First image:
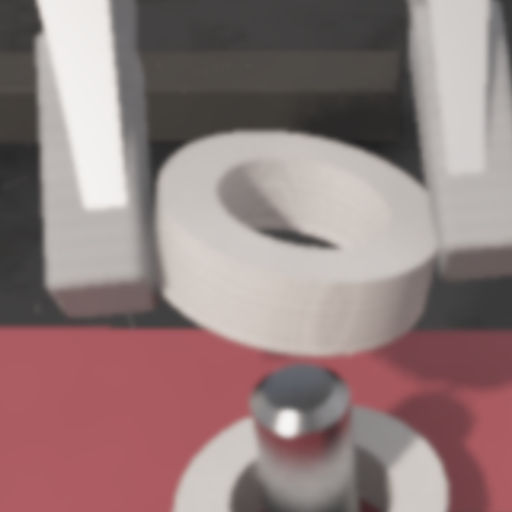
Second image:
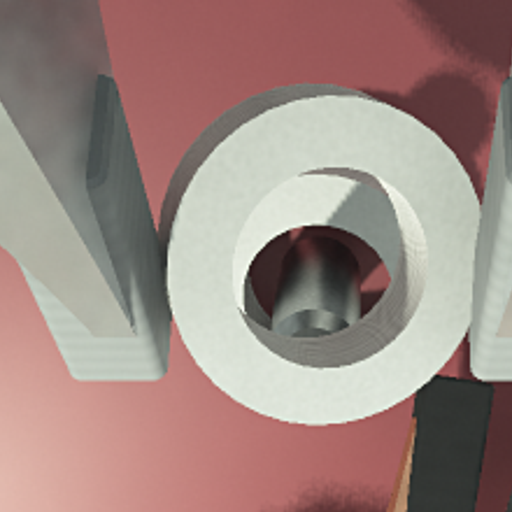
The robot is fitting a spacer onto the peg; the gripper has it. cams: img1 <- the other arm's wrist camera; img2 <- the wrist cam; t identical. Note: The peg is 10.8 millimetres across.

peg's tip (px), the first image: [298, 387]
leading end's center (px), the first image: [289, 273]
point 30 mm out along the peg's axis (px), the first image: [271, 156]
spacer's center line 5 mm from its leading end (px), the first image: [297, 236]
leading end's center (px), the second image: [310, 247]
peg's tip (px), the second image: [314, 359]
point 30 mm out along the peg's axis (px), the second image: [303, 501]
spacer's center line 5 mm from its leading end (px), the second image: [321, 260]
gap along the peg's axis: 4.2 mm
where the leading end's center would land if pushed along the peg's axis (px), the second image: [311, 233]
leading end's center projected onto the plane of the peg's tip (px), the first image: [293, 301]
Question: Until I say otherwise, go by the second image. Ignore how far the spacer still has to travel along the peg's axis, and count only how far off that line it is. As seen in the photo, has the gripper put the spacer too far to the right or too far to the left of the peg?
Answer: It has put it too far to the left.
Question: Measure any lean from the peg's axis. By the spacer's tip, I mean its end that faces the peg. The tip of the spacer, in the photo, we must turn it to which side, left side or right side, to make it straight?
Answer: right
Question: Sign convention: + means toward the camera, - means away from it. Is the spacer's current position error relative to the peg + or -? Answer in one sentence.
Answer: The error is +.
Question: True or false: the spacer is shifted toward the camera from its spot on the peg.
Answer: True
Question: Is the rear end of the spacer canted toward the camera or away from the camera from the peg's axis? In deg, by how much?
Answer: toward, 7°
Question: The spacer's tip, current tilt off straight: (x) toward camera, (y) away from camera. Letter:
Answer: y
